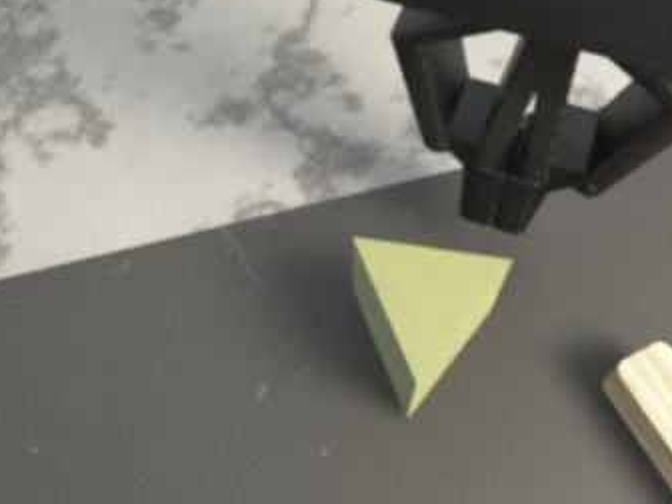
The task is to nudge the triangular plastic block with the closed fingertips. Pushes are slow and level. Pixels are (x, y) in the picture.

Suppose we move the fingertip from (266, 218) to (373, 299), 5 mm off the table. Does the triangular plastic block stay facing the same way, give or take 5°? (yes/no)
yes

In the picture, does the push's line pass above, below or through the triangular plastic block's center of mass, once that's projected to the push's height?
Through it

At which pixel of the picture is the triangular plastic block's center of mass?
(421, 315)

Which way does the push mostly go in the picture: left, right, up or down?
right
